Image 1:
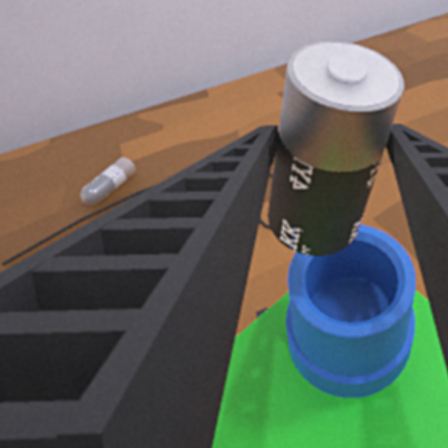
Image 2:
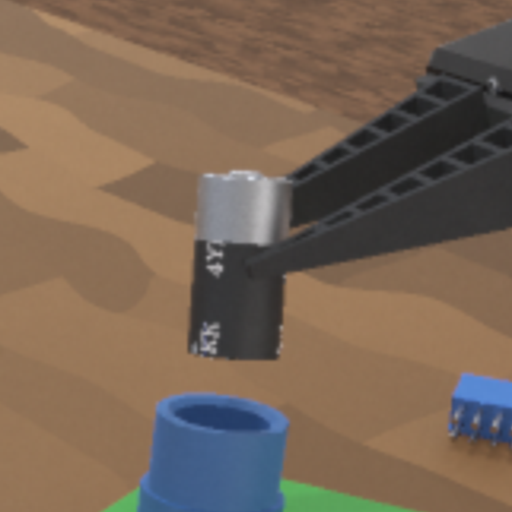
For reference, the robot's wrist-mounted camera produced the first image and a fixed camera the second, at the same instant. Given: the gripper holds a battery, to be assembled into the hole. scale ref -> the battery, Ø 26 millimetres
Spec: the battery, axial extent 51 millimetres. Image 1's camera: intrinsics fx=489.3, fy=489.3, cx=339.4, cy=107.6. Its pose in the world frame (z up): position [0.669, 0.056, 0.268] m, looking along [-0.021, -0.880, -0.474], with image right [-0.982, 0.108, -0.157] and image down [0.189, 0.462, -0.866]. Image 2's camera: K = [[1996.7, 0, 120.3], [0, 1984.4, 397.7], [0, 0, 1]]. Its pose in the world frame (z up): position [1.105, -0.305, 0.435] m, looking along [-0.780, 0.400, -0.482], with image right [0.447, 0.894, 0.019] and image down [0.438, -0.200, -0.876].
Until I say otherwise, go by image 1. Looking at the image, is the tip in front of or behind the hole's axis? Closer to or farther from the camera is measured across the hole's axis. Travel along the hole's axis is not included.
behind
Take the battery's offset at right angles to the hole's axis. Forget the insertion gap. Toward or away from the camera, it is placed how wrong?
Too far away from the camera
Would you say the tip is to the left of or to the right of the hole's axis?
left
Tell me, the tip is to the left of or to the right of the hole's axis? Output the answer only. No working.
left
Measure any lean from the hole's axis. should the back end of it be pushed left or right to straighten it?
left
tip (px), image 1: (313, 217)
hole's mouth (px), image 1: (351, 274)
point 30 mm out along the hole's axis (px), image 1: (353, 207)
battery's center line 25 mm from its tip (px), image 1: (328, 153)
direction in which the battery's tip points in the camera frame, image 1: [-0.18, 0.77, 0.61]
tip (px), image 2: (233, 355)
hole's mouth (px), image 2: (222, 413)
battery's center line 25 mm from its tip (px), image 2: (239, 266)
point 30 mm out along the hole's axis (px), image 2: (236, 313)
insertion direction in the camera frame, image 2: [-0.11, 0.95, 0.29]
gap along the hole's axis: 20.9 mm
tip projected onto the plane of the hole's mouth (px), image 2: (224, 425)
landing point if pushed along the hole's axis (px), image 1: (315, 261)
